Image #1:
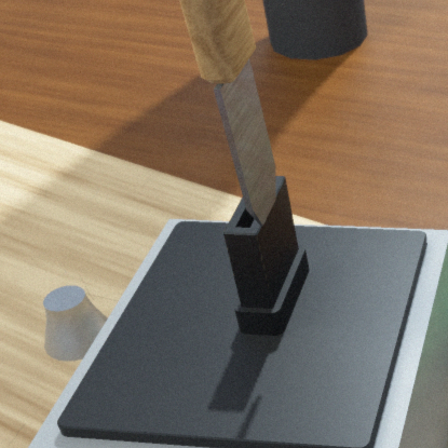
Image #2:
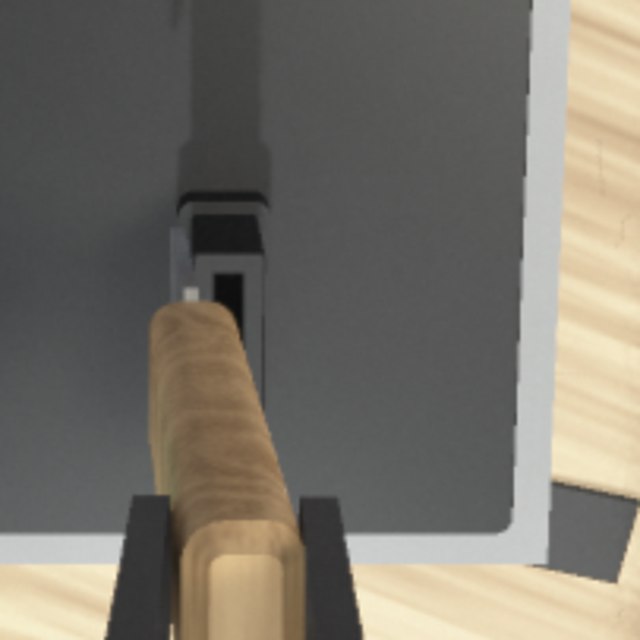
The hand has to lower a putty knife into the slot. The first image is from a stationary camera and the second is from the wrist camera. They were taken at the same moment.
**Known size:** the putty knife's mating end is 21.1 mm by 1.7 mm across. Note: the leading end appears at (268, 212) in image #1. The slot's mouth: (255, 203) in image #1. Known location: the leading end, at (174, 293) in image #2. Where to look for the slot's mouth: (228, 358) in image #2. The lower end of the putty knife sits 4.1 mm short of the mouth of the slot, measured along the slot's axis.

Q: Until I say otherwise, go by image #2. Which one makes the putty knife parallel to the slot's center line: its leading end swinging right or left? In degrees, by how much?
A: 3° right
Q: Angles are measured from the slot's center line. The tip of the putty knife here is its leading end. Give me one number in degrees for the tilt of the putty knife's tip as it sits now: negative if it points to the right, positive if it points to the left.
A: +3°
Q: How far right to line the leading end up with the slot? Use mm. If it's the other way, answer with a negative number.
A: 7.4
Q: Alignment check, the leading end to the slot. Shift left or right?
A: right
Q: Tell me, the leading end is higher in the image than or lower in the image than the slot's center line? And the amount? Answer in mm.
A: 10.0 mm higher
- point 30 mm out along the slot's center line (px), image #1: (234, 106)
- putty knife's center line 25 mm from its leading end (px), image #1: (246, 130)
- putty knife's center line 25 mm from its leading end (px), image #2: (184, 341)
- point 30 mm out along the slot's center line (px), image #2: (235, 424)
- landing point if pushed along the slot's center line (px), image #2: (174, 286)
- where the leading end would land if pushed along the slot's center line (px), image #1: (270, 224)
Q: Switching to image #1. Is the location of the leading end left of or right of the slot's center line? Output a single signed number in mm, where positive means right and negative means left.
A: 2.9
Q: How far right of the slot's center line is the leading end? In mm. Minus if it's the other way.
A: 2.9
